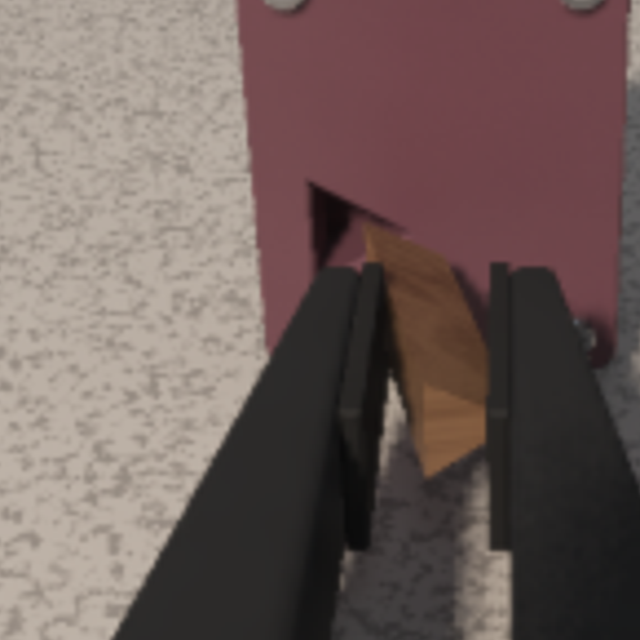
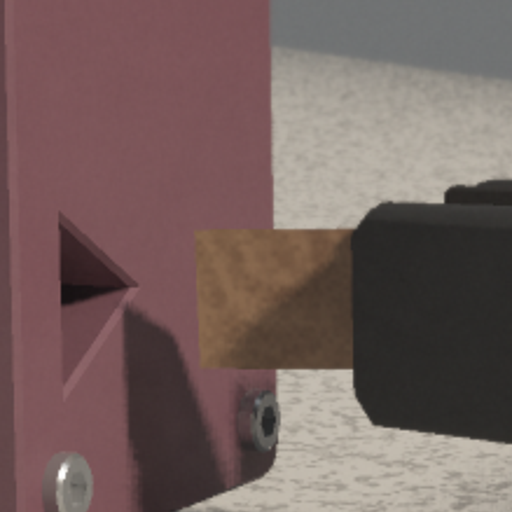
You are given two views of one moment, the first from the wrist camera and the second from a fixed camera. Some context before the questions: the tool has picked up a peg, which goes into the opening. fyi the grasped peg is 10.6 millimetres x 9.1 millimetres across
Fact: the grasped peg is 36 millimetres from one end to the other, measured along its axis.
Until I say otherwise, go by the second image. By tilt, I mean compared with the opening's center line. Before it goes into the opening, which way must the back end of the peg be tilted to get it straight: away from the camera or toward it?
The back end must be tilted 12.8° toward the camera.
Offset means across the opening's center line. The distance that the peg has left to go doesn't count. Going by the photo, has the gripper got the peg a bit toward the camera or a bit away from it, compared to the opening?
A bit away from the camera, 6.1 mm.
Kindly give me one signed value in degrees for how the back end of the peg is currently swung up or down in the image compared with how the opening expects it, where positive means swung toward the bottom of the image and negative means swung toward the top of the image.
-3.2°
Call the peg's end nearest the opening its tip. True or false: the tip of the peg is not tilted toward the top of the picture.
True
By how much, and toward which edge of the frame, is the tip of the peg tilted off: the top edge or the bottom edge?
3.2° toward the bottom edge
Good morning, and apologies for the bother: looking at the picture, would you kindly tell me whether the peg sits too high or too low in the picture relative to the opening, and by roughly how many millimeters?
Too high, by 1.0 mm
